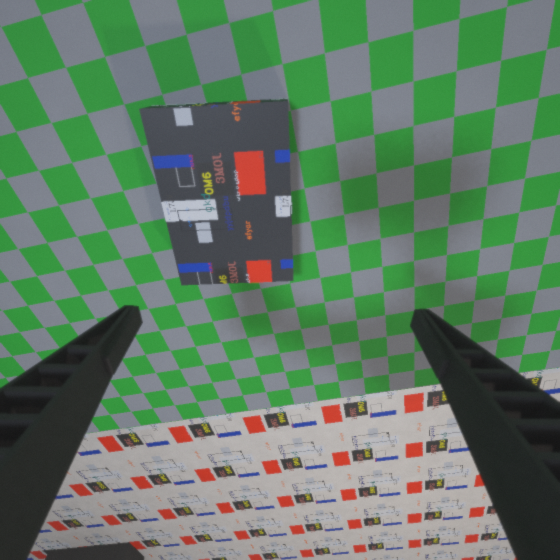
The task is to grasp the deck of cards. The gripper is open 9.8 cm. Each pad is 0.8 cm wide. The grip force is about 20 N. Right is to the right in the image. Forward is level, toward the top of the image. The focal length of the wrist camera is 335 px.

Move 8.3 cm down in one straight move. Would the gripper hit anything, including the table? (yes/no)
yes

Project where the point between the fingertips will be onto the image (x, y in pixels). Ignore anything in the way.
(278, 226)

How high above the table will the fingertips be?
0.7 cm
